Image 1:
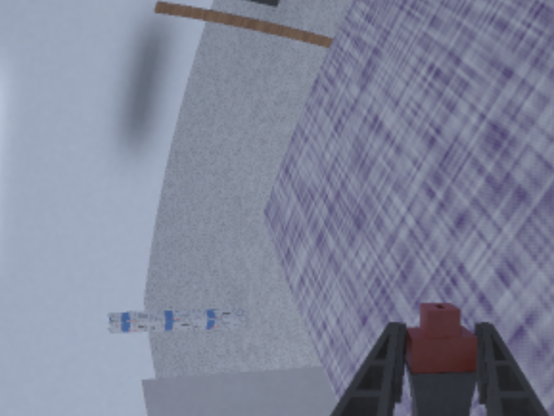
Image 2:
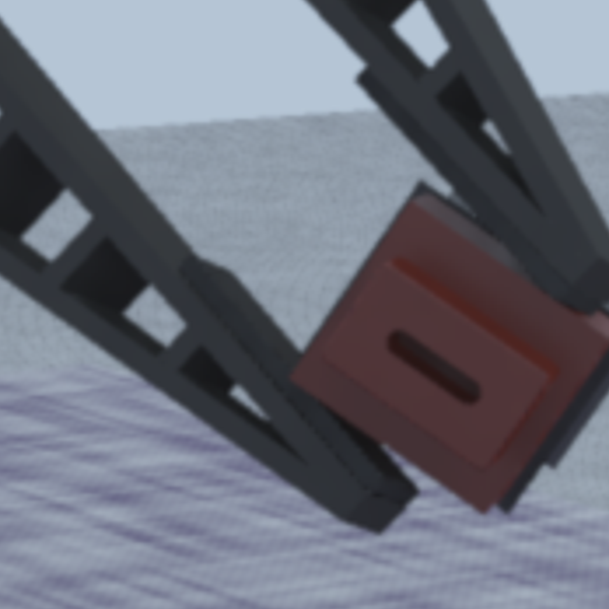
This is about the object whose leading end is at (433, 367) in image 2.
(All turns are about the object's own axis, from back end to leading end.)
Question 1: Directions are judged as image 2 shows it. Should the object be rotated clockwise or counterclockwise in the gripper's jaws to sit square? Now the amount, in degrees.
9° clockwise
